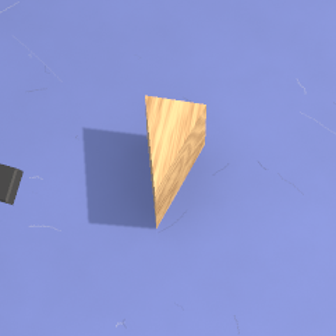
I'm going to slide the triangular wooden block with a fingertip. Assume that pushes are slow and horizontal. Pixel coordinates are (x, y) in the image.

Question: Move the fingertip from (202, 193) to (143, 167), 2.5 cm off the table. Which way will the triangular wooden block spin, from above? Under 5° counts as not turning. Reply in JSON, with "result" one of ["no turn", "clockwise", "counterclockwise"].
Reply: {"result": "clockwise"}
